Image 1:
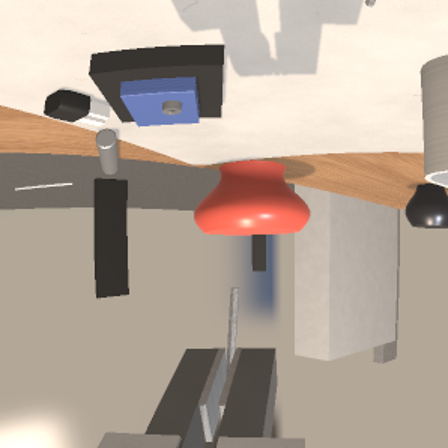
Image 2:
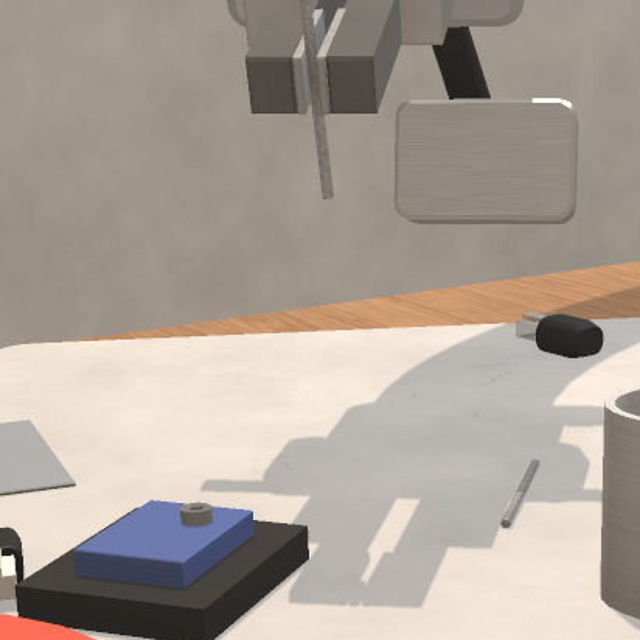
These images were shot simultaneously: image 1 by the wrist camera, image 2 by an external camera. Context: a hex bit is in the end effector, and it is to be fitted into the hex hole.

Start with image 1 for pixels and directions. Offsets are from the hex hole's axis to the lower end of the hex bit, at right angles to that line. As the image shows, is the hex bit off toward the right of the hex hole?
Yes
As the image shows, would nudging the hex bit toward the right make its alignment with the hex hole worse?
Yes
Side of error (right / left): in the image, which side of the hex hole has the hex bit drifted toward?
Right
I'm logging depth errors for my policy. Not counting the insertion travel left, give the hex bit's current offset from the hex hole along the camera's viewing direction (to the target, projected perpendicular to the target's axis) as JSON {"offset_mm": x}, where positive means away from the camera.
{"offset_mm": -34}
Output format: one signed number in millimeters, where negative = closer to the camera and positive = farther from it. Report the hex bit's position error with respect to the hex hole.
-34
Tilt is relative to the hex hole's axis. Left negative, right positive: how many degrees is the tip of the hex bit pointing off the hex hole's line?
5°
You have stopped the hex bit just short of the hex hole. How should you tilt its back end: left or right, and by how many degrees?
Right, 5°
